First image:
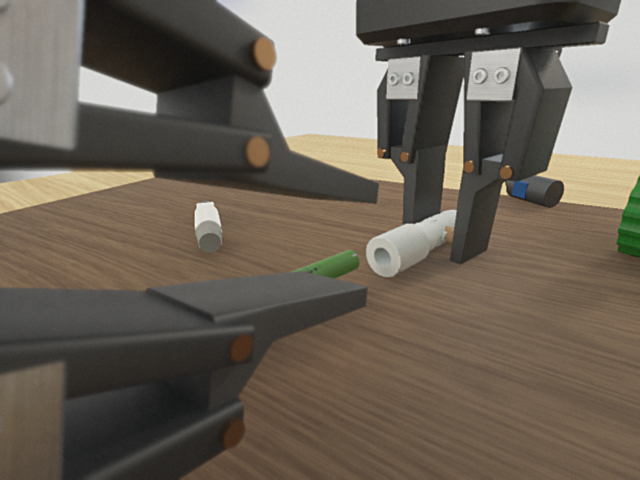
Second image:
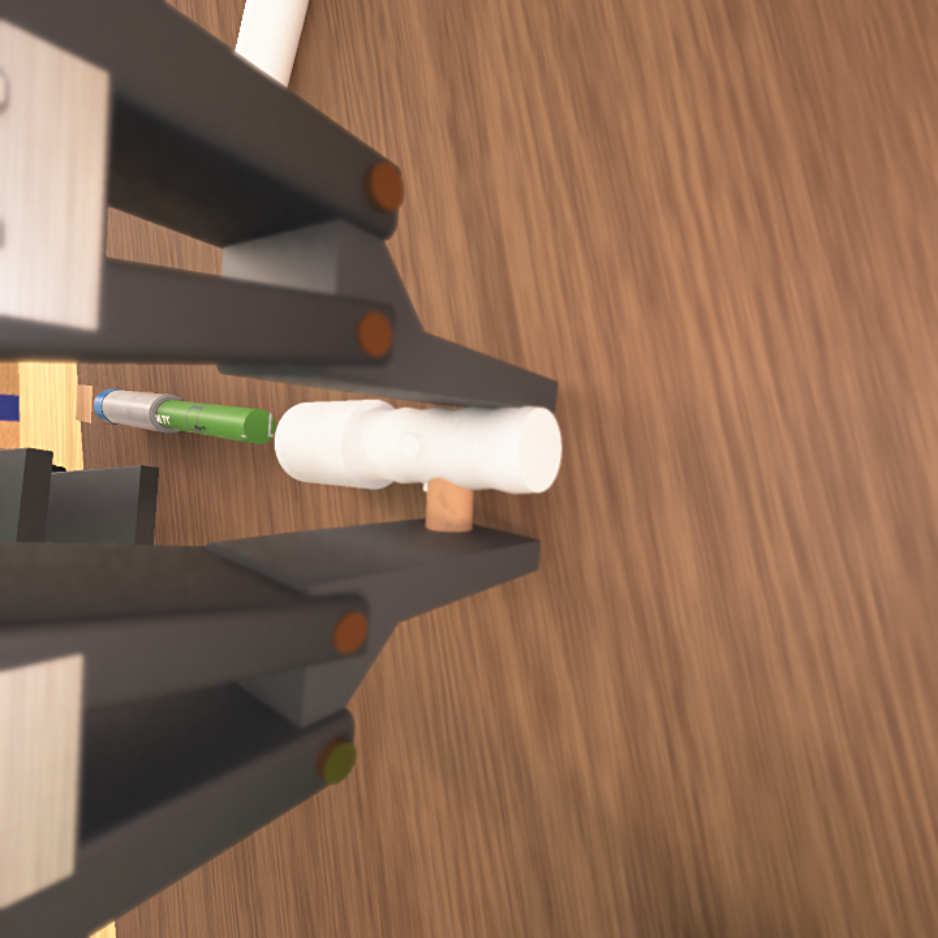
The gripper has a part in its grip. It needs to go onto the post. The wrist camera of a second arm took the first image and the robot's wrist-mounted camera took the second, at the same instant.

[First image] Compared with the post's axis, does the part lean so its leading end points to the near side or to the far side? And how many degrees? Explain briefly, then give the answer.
Leading end at (382, 257)
50 mm back along its center line: (442, 227)
If it were straight, that would be at (449, 228)
The difference has a component of 5.4 px to the far side
At about 1.67 px/mm, that's 5.4 / 1.67 = 3.2 mm
Its back end leans asin(3.2 / 50) = 4° that way, so its leading end points to the near side
=> near side, 4°
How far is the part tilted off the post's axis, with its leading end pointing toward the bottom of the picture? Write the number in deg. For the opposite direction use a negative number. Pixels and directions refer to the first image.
2
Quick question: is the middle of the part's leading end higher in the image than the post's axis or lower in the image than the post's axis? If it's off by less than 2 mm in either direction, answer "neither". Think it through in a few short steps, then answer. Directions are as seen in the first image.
Leading end at (382, 257), post at (352, 259)
Gap along the axis ≈ 15.7 mm
Pushed straight on, it lands at (355, 268)
Its miss has a component of 9.7 px toward the bottom of the picture
Scale that way ≈ 2.51 px/mm
Offset = 9.7 / 2.51 = 3.9 mm
=> lower
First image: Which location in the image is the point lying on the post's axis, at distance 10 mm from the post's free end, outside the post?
(369, 252)
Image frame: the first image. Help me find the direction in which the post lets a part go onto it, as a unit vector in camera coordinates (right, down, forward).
[-0.77, 0.26, -0.58]
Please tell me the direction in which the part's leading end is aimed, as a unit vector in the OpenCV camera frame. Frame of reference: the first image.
[-0.73, 0.28, -0.63]
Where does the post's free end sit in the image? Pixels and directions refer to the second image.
(260, 426)
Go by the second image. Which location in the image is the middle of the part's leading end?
(309, 442)
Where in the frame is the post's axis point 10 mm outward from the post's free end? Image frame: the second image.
(283, 430)
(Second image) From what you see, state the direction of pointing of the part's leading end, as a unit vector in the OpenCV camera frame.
[-0.79, -0.05, 0.62]
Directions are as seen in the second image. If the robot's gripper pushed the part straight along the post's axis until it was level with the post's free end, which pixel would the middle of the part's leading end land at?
(271, 436)
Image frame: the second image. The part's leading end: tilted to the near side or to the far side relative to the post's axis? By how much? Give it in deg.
0°
